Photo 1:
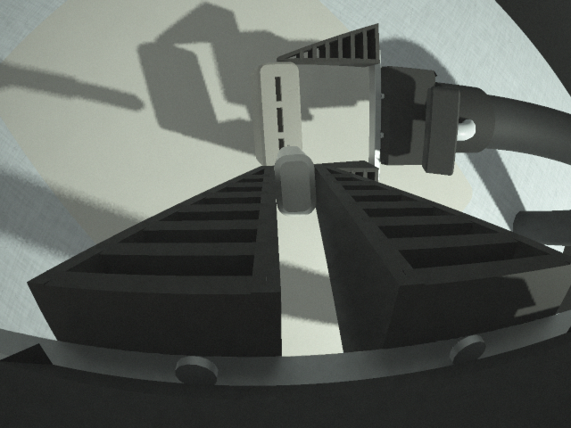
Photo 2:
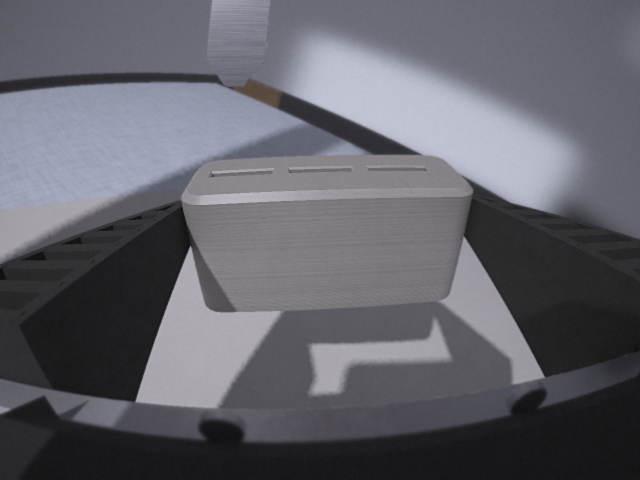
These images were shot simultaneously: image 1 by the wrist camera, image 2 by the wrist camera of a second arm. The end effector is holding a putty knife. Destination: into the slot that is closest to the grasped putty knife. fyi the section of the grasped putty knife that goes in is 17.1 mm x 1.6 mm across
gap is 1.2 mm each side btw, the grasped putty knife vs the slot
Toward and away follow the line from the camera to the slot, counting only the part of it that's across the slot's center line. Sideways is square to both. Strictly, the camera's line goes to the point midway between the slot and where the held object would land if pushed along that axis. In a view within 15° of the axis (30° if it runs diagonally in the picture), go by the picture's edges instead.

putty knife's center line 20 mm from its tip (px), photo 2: [239, 21]
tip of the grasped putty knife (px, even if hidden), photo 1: [289, 156]
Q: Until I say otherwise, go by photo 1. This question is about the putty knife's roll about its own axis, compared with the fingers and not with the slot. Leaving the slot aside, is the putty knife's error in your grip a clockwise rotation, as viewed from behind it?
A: No
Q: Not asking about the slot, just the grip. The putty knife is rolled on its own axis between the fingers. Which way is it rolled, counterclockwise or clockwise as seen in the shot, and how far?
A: Counterclockwise, 4°
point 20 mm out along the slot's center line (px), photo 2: [236, 109]
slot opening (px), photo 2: [241, 172]
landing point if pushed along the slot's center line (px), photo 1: [280, 151]
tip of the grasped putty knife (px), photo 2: [233, 86]
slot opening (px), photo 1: [281, 150]
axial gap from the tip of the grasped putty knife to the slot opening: 27 mm
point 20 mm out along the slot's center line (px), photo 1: [288, 154]
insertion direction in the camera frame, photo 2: [0.00, 0.85, 0.53]
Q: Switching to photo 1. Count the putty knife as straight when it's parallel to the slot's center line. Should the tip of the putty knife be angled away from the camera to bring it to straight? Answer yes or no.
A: no
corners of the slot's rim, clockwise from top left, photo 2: [212, 172], [272, 168], [272, 173], [210, 176]
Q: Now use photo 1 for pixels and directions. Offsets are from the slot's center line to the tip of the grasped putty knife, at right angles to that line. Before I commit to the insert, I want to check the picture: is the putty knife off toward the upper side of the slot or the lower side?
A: It's off toward the lower side in the picture.
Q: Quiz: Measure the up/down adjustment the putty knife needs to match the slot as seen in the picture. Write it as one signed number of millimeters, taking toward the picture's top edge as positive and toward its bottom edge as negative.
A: +1 mm
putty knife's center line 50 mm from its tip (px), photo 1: [290, 162]
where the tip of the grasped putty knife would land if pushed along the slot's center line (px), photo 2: [240, 171]
